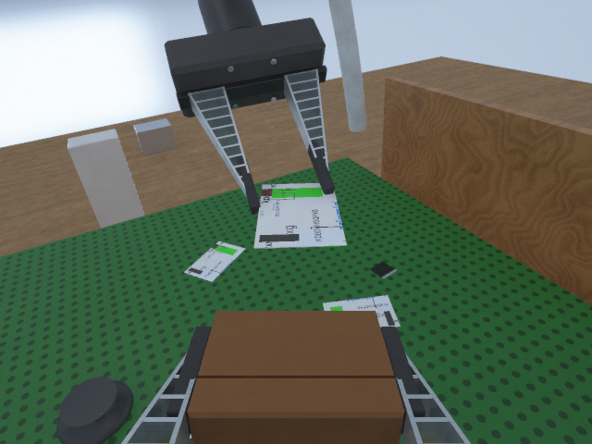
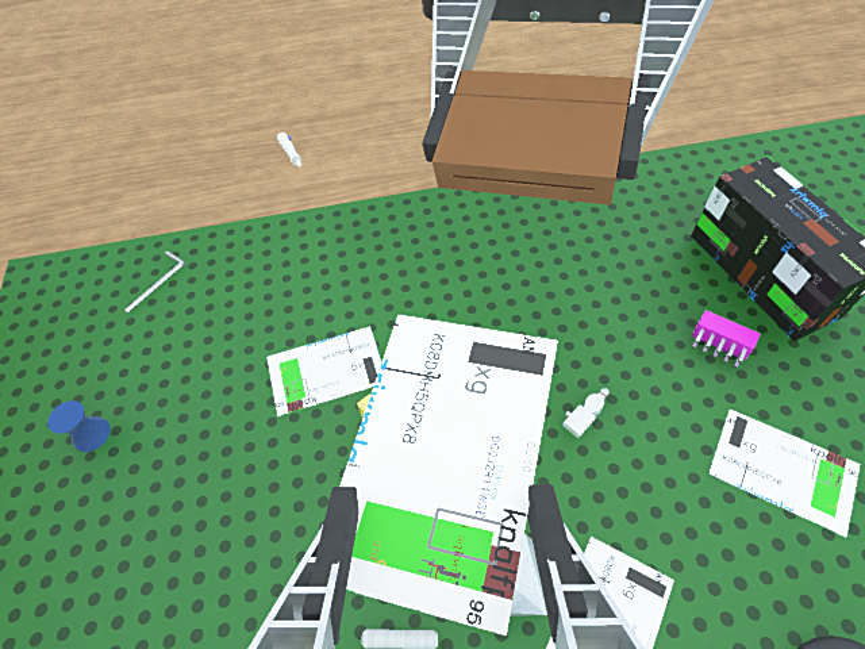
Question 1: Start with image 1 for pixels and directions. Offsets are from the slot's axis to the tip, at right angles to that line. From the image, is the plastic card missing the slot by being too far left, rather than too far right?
No
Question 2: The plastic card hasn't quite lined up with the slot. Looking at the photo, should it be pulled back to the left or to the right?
It should be pulled back to the left.
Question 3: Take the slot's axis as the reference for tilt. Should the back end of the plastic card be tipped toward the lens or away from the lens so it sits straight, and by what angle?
Away from the lens, 5.2°
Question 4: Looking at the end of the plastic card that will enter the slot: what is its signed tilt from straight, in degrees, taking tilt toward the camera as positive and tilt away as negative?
-5.2°
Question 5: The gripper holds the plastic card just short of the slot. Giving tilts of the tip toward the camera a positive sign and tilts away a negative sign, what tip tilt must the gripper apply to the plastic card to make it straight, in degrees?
+5.2°
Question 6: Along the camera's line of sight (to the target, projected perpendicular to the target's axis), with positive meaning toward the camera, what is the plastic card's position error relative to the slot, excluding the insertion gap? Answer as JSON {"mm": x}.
{"mm": 3.2}
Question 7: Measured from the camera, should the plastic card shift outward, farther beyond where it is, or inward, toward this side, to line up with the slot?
Outward
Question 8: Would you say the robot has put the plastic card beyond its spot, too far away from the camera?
No
